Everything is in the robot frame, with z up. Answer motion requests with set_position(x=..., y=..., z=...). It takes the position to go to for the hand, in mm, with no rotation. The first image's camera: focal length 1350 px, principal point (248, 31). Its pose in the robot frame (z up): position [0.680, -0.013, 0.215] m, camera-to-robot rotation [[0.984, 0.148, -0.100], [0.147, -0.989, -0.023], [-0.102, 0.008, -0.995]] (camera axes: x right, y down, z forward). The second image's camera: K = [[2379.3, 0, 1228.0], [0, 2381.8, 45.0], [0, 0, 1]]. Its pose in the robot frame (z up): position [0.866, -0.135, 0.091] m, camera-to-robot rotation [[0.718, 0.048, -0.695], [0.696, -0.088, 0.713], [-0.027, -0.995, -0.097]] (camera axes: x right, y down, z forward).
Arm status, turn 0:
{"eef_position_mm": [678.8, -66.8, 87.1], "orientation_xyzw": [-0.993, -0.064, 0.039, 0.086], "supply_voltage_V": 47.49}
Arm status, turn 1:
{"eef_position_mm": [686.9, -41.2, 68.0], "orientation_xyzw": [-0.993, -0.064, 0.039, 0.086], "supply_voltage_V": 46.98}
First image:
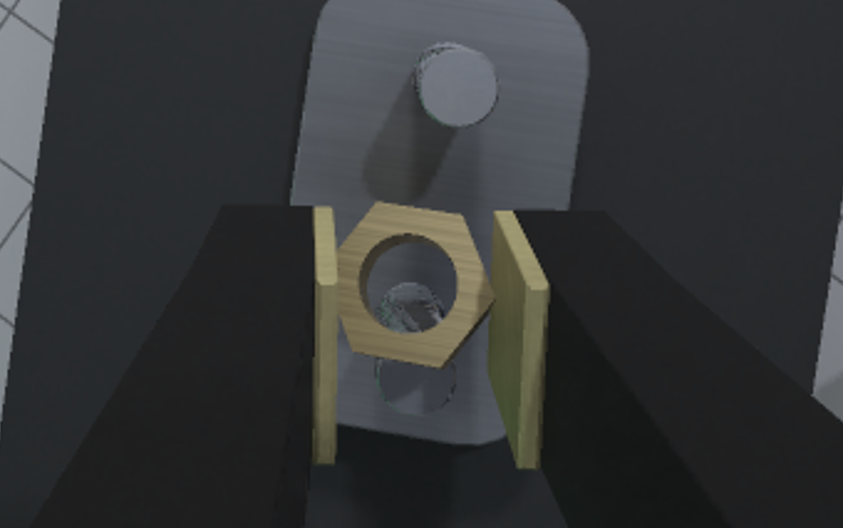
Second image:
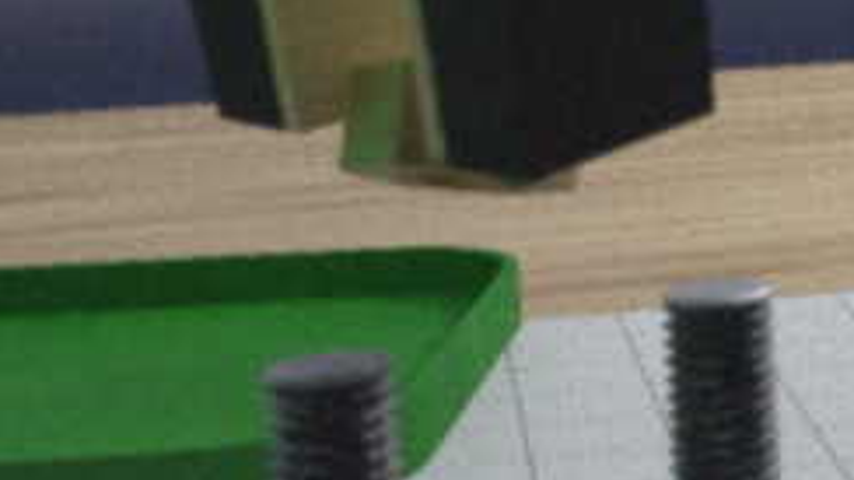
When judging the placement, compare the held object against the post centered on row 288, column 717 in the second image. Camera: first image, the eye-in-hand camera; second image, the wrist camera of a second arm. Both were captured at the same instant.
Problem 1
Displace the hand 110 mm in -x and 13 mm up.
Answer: set_position(x=576.9, y=-41.2, z=81.0)
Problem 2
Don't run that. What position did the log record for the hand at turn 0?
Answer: [678.8, -66.8, 87.1]
